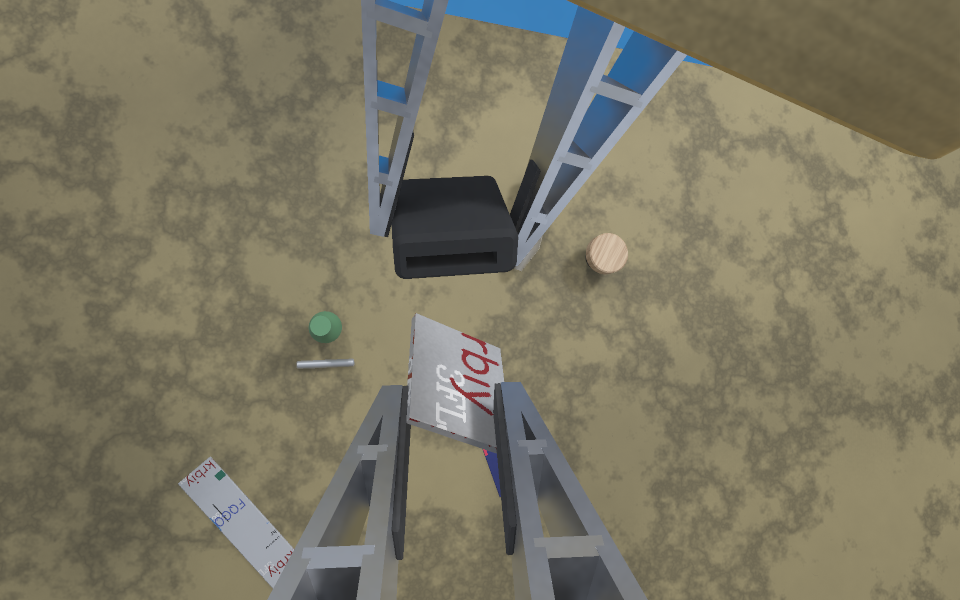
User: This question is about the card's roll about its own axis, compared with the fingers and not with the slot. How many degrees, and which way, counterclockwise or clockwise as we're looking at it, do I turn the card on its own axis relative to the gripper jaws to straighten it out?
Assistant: 30.4 degrees counterclockwise
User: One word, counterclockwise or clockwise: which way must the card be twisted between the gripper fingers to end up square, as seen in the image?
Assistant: counterclockwise
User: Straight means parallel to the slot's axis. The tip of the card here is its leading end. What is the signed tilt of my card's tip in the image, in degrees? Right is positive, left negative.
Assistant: 5.5°
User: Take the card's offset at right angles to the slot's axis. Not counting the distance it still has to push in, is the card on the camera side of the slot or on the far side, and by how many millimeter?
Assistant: On the far side, 2.0 mm.
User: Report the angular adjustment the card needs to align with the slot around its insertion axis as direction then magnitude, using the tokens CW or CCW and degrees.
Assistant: CCW 30.4
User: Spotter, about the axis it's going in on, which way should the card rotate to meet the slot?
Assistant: Counterclockwise
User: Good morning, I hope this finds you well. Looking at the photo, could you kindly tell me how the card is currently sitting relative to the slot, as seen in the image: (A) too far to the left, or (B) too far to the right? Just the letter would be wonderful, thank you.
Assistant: A
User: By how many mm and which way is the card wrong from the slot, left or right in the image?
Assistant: 2.3 mm left
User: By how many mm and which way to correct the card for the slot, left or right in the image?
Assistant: 2.3 mm right
